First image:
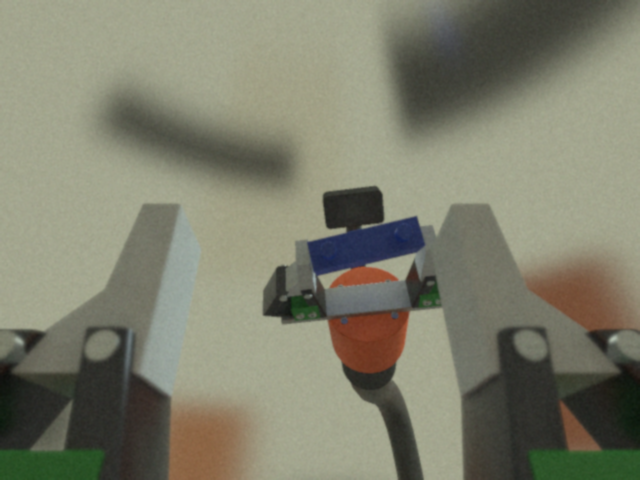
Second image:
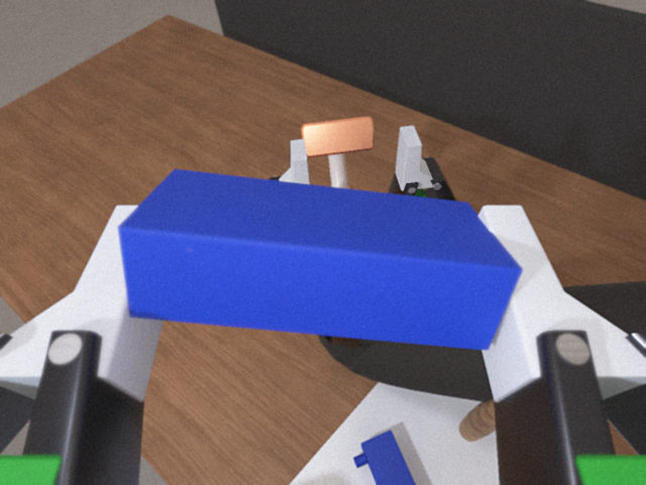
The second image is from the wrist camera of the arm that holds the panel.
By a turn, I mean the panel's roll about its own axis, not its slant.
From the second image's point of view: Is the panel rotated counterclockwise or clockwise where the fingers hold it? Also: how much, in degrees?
7 degrees clockwise
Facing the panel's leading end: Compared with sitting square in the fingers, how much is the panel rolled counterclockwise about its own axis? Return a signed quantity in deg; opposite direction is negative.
+7
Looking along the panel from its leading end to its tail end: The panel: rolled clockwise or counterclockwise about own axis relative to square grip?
counterclockwise
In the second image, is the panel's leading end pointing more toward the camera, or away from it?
away
